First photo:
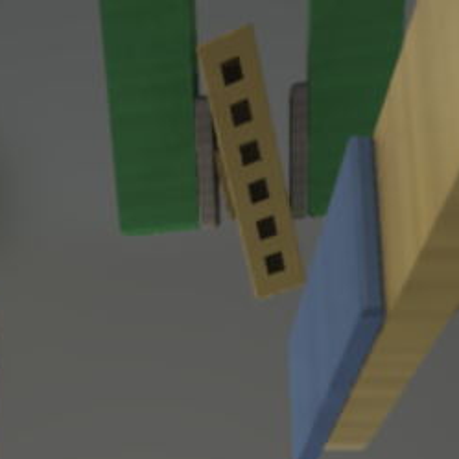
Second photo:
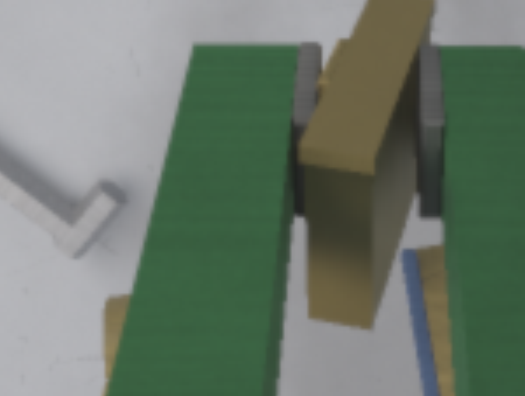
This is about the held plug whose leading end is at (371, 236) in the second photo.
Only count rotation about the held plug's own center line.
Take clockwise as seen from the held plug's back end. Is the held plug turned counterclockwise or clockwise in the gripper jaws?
Clockwise
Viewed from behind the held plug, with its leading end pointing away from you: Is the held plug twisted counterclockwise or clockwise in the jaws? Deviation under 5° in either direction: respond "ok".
Clockwise
